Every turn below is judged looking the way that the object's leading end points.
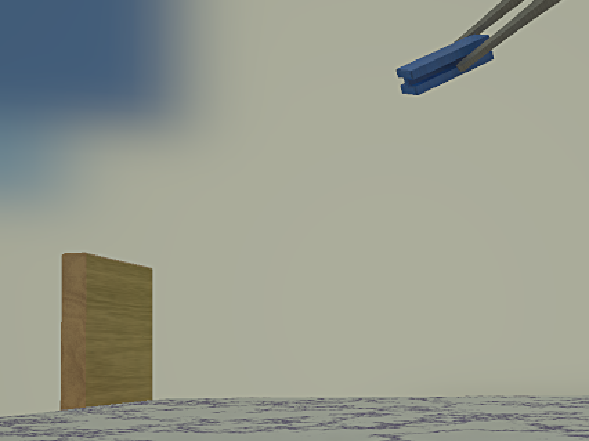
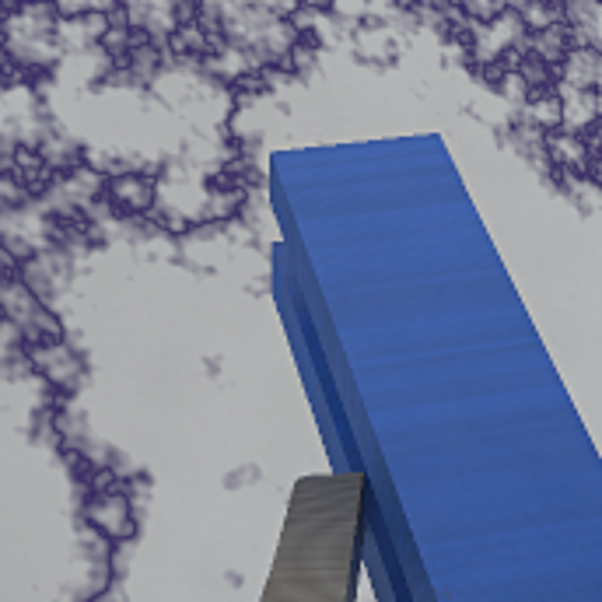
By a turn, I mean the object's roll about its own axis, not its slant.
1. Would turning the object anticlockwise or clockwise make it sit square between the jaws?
anticlockwise
